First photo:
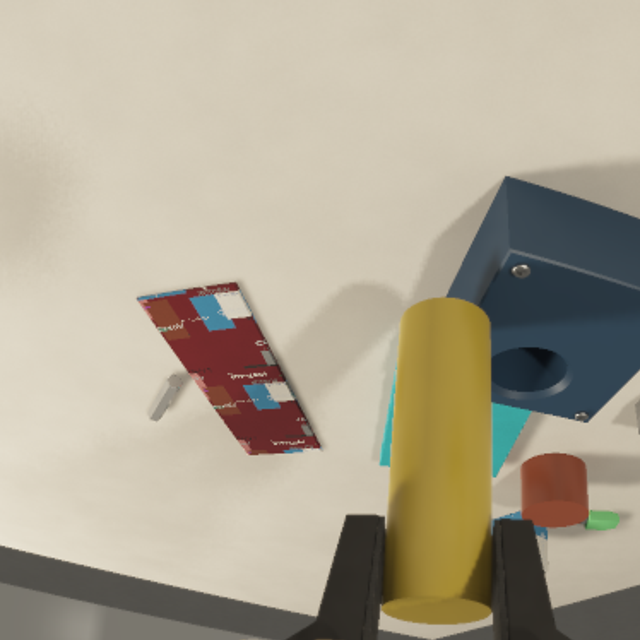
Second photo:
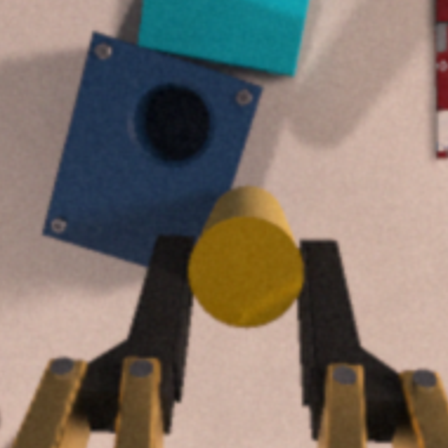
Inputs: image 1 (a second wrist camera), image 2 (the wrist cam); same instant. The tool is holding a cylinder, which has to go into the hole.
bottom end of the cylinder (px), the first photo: [445, 326]
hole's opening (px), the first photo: [527, 374]
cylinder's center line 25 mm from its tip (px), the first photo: [443, 399]
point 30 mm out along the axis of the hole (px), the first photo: [530, 453]
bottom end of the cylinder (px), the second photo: [247, 222]
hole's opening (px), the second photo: [171, 122]
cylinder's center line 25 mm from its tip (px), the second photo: [247, 233]
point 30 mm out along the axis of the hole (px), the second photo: [159, 121]
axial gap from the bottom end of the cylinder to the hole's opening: 7.4 mm
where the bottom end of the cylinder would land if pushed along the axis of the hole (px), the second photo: [247, 219]
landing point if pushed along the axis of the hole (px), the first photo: [445, 307]
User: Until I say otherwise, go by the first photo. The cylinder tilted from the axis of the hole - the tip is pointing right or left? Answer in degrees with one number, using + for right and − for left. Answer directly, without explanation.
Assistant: 0
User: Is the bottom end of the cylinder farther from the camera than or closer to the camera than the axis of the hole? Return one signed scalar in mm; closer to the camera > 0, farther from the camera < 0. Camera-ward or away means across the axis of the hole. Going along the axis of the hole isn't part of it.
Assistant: 35.1
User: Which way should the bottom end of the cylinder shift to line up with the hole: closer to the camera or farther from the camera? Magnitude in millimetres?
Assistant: 35.1 mm farther
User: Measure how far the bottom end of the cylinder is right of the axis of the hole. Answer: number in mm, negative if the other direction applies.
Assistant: -24.9
